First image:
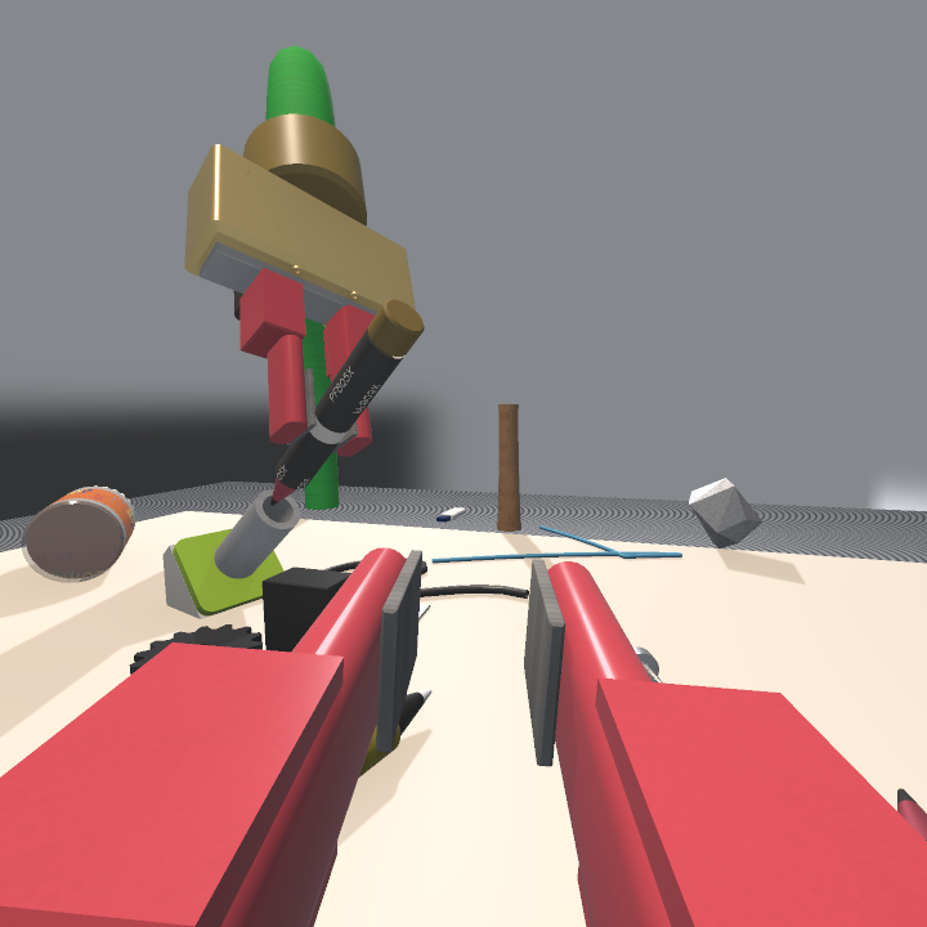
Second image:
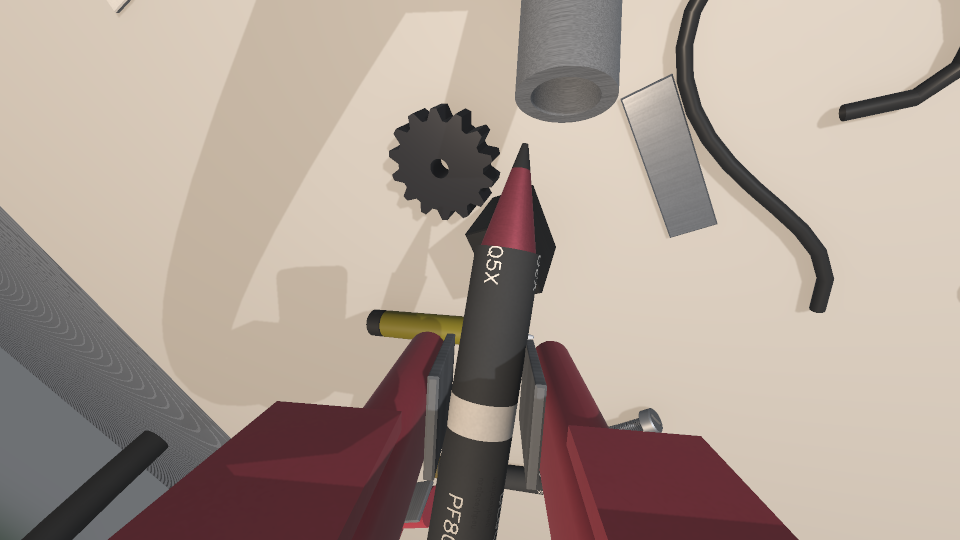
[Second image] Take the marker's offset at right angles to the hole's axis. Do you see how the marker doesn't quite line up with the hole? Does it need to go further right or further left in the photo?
It needs to go further right.
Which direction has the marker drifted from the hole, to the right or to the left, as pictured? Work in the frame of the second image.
It has drifted to the left.
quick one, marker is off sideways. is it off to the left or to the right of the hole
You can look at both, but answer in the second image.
to the left
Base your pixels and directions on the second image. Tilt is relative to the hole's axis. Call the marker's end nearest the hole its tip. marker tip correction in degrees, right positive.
-5.6
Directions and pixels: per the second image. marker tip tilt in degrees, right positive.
5.6
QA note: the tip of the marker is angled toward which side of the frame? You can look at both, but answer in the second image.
Right
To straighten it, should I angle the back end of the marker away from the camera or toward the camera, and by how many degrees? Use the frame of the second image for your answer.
Toward the camera, 2.3 degrees
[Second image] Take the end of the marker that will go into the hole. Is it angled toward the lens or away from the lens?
Toward the lens
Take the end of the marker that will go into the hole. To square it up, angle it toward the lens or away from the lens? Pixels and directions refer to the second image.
Away from the lens
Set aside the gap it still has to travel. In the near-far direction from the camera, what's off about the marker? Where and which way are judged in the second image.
It's too far from the camera.
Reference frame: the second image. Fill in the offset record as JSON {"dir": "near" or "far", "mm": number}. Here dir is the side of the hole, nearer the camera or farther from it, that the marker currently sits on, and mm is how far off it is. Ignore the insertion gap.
{"dir": "far", "mm": 4}
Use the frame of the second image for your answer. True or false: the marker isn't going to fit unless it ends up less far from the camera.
True
